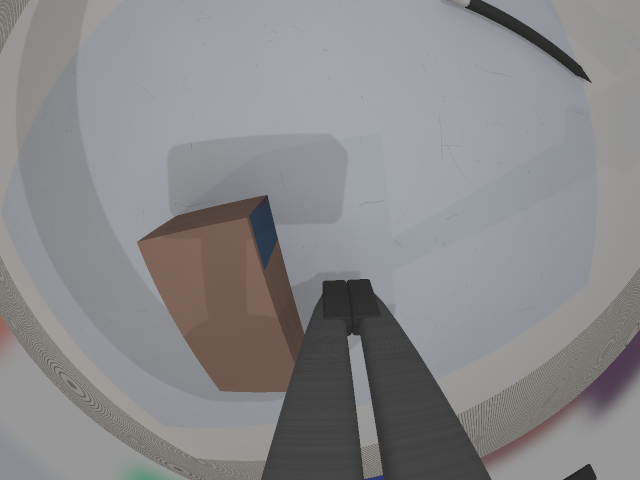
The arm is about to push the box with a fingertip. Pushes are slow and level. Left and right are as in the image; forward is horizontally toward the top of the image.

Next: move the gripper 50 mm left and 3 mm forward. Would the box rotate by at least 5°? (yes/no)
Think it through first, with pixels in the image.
The push goes from (346, 288) to (236, 281).
In the image, it goes mostly left.
The center of mass is at (236, 308). Projected to the push's height, it's at (239, 301).
The push's line passes above the center of mass.
Pushing left, above the center of mass, turns it counterclockwise.
Answer: yes
